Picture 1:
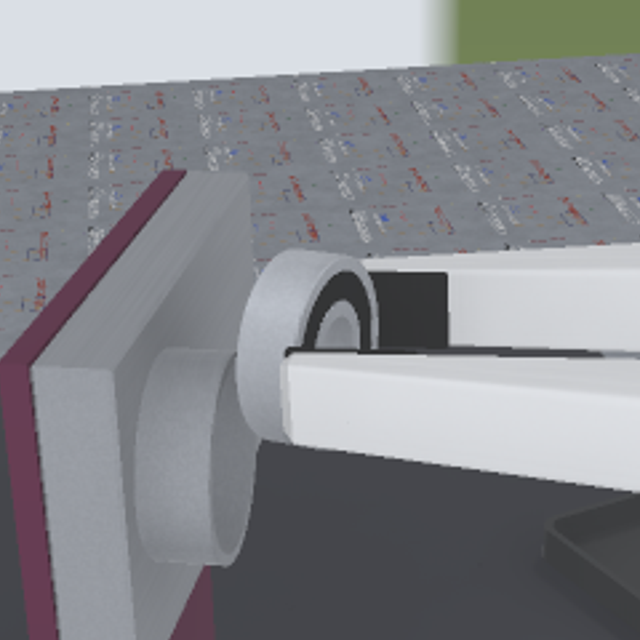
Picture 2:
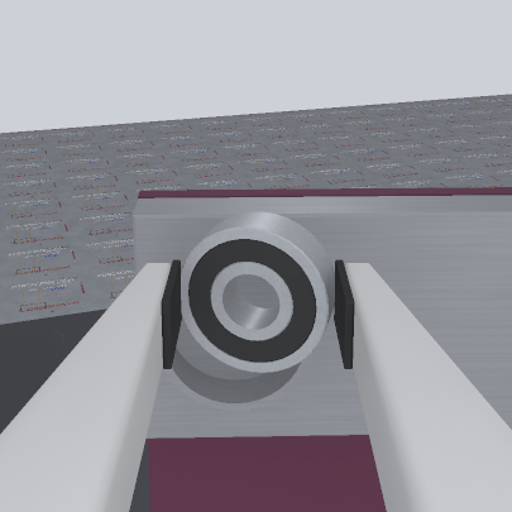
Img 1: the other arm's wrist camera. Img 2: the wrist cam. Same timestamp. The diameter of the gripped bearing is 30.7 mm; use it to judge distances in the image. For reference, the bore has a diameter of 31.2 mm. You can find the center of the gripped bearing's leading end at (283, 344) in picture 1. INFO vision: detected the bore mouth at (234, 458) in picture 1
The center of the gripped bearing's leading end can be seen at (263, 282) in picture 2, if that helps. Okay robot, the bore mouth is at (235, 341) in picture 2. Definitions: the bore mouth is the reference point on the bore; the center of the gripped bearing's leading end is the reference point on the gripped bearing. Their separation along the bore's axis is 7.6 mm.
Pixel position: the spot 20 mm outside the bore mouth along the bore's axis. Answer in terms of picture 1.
(356, 465)
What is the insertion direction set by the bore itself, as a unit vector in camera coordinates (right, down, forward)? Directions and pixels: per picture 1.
[-0.98, -0.05, 0.20]
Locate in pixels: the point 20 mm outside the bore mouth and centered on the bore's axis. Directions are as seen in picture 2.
(235, 393)
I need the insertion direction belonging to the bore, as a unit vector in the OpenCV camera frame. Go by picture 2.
[-0.03, -0.25, 0.97]
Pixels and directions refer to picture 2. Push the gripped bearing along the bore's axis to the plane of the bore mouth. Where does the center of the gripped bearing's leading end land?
(262, 266)
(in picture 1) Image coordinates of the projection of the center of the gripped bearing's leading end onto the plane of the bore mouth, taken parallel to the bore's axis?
(237, 342)
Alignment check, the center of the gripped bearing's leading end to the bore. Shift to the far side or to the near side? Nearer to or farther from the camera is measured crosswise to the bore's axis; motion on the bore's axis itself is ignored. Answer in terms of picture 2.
Far side
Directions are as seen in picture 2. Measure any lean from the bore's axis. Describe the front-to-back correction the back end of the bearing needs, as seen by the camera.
Leaning away from the camera
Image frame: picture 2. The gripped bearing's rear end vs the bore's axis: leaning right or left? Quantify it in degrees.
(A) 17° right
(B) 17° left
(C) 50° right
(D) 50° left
B
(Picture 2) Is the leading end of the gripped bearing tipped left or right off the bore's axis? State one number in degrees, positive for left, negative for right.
-17
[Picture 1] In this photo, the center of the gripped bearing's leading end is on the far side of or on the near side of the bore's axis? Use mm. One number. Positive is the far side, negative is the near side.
-2
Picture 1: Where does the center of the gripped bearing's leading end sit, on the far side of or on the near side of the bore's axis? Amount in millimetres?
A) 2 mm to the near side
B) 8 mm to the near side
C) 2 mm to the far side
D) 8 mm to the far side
A
